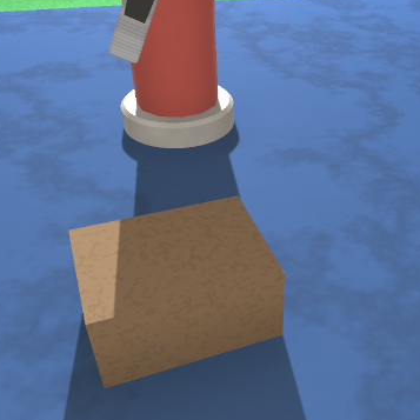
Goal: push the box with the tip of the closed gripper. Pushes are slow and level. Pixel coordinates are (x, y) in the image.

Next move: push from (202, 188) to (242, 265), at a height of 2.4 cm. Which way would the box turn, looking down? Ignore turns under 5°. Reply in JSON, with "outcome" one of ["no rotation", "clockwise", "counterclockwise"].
{"outcome": "clockwise"}
